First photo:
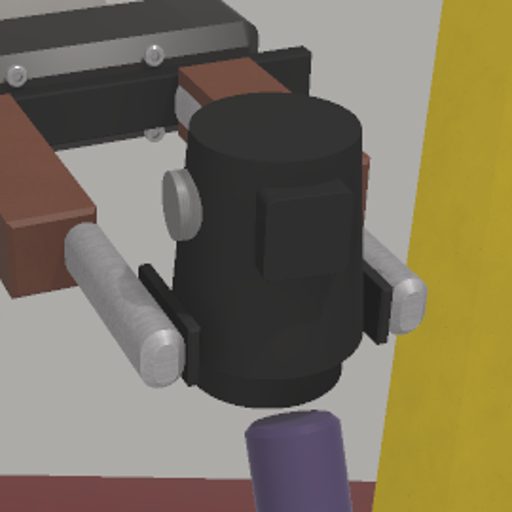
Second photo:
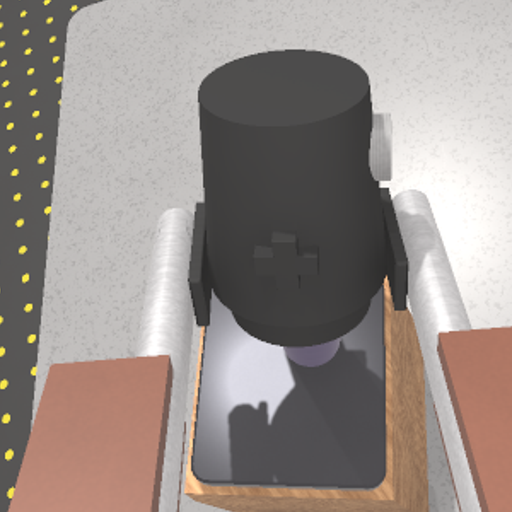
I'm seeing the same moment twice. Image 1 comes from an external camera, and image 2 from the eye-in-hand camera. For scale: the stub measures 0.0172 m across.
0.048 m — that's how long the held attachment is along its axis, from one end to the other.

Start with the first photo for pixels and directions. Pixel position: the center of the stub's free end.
(291, 419)

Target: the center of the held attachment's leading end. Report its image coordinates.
(263, 365)

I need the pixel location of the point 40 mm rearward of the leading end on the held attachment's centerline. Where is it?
(272, 168)

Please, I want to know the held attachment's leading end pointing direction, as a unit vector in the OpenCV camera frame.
[0.01, 0.81, 0.58]

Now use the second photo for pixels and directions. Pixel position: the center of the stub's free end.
(304, 257)

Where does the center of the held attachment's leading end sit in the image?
(300, 297)

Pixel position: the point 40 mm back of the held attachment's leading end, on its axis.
(286, 125)

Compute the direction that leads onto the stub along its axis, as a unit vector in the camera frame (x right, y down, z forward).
[0.03, 0.44, 0.90]

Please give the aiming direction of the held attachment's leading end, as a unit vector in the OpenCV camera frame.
[0.05, 0.79, 0.61]

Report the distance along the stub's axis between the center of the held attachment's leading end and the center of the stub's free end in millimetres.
8.5 mm

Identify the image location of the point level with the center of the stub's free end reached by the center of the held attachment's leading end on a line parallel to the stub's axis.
(302, 311)

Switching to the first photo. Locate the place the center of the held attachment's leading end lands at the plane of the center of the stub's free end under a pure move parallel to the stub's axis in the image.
(269, 409)

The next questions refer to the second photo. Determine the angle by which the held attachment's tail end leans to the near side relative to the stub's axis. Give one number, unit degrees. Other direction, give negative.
-26.6

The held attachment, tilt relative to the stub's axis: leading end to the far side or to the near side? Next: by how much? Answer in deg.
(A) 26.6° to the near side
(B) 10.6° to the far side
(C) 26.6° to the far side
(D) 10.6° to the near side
A

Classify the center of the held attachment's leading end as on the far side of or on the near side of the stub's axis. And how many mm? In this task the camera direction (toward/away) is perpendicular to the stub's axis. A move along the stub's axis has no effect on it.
Near side, 12.9 mm

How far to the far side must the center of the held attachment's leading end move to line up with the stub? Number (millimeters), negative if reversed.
12.9
